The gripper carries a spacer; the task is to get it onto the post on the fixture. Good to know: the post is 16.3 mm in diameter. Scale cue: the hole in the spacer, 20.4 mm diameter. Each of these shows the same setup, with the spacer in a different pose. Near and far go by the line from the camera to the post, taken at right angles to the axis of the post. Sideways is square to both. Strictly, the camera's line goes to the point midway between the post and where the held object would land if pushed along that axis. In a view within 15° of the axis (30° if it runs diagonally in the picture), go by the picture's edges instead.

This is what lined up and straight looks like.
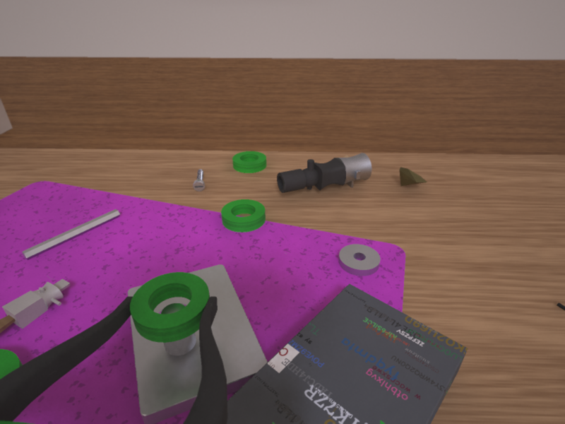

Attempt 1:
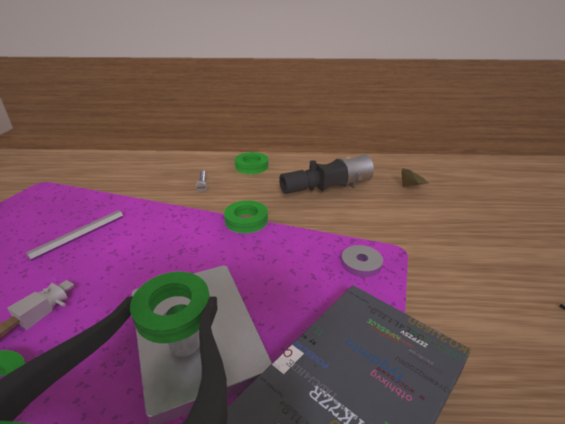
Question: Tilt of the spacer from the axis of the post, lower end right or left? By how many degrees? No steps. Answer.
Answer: Right, 1°

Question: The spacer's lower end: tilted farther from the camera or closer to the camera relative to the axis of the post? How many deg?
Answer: Farther, 2°

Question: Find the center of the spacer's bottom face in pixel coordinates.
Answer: (173, 311)

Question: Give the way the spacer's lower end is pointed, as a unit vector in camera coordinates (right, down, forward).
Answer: [0.00, 0.82, 0.57]

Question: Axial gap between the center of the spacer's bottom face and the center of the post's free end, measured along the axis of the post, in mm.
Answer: 1.3 mm

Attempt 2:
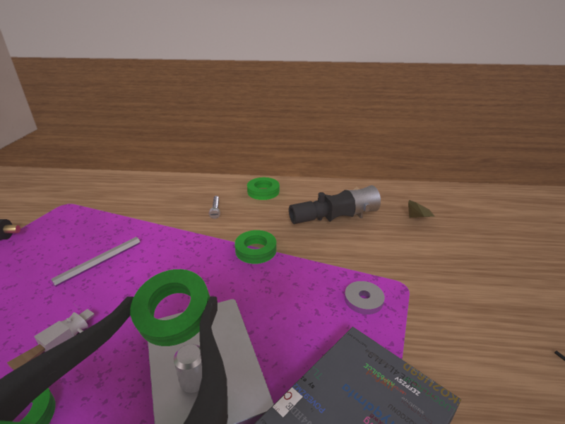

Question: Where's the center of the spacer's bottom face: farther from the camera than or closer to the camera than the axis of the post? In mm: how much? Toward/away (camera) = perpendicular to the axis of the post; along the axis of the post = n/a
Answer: Farther, 2.3 mm

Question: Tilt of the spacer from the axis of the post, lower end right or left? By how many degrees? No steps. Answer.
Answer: Right, 8°

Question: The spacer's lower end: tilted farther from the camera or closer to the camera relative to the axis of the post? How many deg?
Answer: Farther, 11°

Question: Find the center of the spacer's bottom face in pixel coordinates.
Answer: (174, 310)

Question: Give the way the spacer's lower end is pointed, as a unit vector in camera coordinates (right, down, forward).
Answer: [0.05, 0.70, 0.71]

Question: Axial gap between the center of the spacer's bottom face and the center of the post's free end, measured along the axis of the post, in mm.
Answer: 31.9 mm
